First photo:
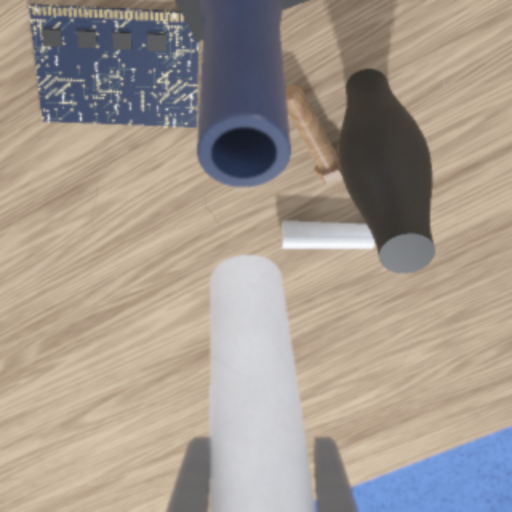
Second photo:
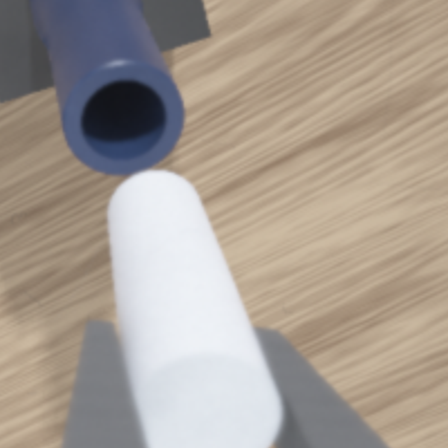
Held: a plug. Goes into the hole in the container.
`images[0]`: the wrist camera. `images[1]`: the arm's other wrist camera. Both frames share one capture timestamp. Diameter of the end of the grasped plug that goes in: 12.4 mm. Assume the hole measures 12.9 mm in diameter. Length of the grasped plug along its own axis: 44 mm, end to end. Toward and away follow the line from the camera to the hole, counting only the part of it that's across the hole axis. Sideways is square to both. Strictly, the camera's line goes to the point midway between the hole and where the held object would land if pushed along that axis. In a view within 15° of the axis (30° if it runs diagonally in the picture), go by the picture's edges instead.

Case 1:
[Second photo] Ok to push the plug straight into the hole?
Yes. It's lined up and straight, so push it straight in.
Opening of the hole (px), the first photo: [244, 153]
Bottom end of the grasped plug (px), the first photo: [246, 279]
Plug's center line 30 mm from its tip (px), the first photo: [258, 453]
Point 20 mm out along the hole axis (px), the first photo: [245, 225]
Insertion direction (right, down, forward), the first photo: [-0.03, -0.60, 0.80]
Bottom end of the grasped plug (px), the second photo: [154, 213]
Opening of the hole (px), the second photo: [123, 120]
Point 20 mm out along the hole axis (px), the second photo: [141, 173]
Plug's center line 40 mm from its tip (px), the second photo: [198, 393]
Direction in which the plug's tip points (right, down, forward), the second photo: [0.06, -0.43, 0.90]
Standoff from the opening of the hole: 33 mm
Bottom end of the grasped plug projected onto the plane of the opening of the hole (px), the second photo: [123, 120]
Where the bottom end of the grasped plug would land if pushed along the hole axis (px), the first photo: [244, 153]

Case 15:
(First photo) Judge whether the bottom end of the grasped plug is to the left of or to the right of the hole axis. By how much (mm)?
0 mm
